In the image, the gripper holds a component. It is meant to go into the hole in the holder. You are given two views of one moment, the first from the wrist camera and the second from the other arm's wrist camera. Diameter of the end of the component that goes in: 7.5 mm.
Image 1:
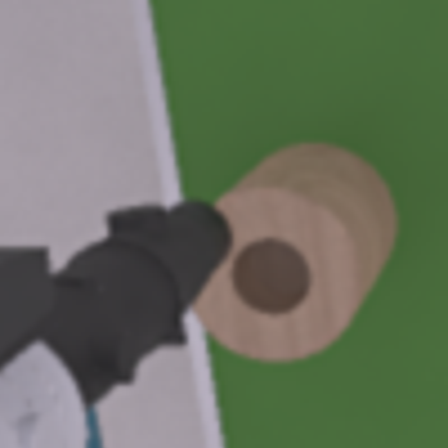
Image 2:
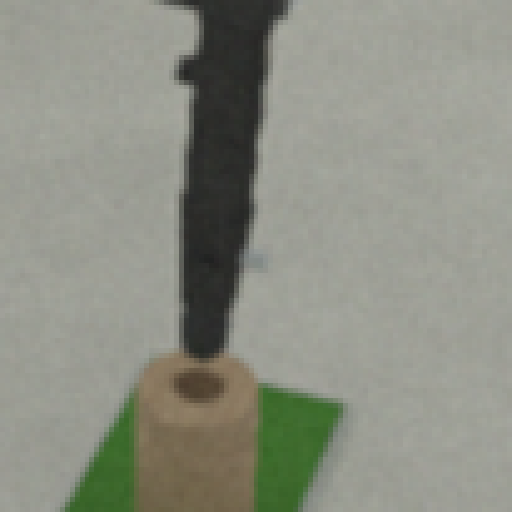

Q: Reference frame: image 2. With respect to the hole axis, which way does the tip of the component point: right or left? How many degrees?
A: 3° left
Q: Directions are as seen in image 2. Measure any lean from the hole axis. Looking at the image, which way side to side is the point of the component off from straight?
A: Left
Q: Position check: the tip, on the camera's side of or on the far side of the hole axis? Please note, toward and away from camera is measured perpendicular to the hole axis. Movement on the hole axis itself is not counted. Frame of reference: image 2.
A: camera's side
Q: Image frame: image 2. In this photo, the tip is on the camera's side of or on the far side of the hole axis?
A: camera's side
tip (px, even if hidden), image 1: [199, 232]
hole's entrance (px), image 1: [271, 276]
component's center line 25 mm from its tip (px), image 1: [121, 298]
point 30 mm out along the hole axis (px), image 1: [209, 352]
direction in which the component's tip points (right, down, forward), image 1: [0.02, -0.30, 0.96]
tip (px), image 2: [202, 349]
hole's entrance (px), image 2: [198, 384]
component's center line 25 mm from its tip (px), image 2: [216, 208]
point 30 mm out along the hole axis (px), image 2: [204, 226]
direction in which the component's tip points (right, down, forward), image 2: [-0.13, 0.81, 0.57]
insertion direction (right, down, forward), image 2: [-0.09, 0.82, 0.57]
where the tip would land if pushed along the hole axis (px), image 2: [200, 422]
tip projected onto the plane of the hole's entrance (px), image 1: [230, 204]
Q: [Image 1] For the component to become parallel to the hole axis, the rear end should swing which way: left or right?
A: right
